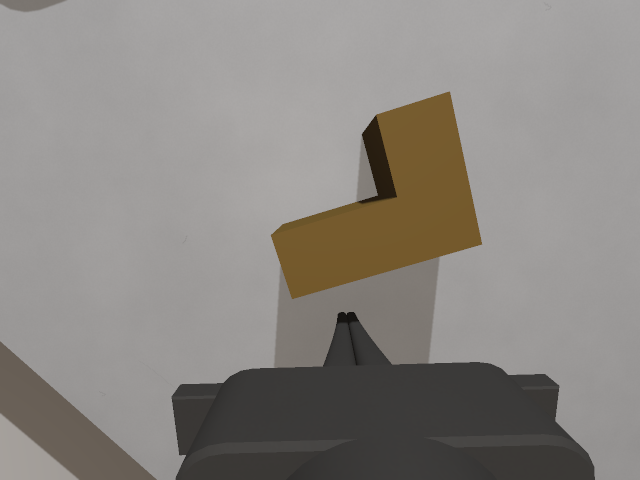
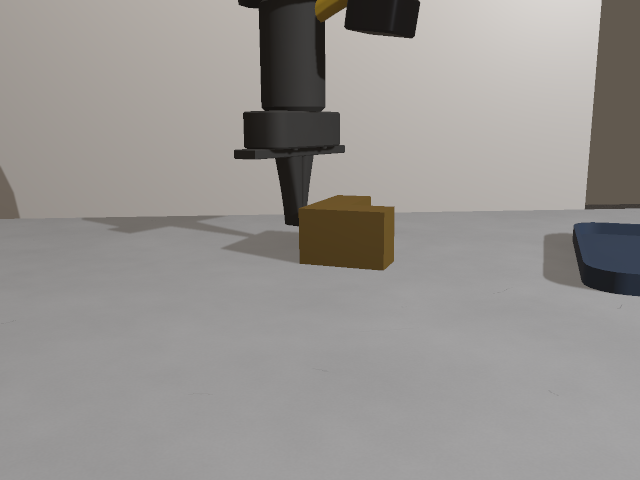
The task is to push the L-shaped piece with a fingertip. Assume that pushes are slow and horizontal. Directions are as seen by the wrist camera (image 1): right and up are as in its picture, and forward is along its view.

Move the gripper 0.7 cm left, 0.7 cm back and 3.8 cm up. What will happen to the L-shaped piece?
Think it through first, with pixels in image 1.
The push goes from (346, 326) to (331, 243).
In image 1, it goes mostly up.
The center of mass is at (379, 210).
The push's line passes left of the center of mass.
Pushing up, left of the center of mass, turns it clockwise.
Answer: It slides, and turns clockwise by about 20° (seen from above).

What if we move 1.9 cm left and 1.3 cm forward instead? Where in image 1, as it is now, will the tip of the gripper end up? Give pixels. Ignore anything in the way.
(306, 318)

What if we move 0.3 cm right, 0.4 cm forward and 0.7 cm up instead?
(352, 309)
